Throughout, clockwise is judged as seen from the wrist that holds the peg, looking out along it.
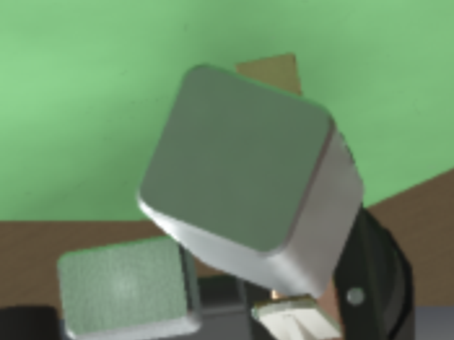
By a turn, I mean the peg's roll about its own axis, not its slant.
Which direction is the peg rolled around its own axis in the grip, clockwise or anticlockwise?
Anticlockwise
